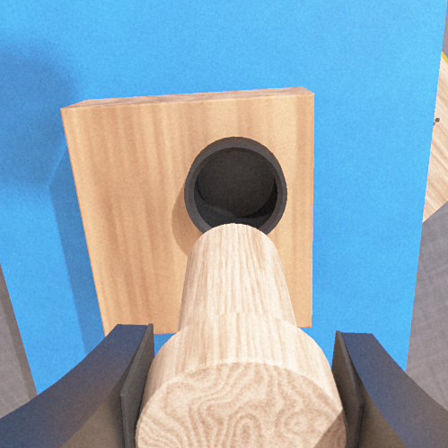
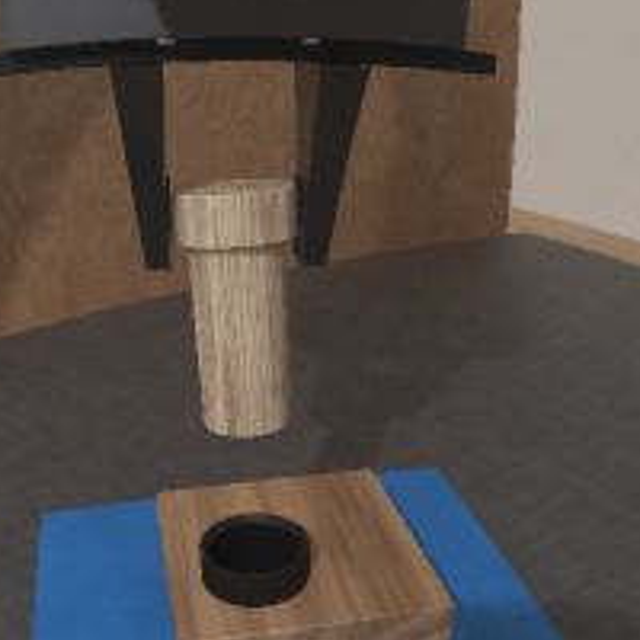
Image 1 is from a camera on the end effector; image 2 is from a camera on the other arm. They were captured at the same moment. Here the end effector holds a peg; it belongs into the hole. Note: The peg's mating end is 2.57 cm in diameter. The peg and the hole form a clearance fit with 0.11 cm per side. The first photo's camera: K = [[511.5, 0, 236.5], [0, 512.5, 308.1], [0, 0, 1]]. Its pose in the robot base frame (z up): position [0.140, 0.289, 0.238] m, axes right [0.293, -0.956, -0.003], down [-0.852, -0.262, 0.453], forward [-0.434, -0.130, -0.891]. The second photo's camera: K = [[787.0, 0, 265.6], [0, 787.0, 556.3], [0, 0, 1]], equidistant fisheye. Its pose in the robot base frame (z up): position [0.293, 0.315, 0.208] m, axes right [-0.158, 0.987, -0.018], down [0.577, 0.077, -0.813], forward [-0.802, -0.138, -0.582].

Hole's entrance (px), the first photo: (235, 196)
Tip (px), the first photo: (233, 268)
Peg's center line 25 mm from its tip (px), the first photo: (235, 313)
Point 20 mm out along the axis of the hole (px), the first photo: (235, 213)
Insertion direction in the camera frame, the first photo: [0.00, -0.45, 0.89]
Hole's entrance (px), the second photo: (254, 542)
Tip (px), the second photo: (247, 417)
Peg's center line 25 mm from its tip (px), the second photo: (242, 336)
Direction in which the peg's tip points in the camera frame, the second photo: [0.05, 0.83, 0.56]
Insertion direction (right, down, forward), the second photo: [0.02, 0.81, 0.58]
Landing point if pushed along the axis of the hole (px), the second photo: (251, 524)
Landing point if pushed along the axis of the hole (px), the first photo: (234, 226)

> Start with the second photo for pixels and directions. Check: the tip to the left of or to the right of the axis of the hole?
Left

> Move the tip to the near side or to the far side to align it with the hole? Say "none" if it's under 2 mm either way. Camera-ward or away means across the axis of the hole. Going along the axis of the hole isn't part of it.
Near side

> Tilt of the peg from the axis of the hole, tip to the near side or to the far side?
Near side

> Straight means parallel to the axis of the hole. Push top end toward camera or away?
toward

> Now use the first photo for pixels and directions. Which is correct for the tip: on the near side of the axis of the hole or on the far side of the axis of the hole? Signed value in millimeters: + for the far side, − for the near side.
10

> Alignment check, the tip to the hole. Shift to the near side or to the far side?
Near side
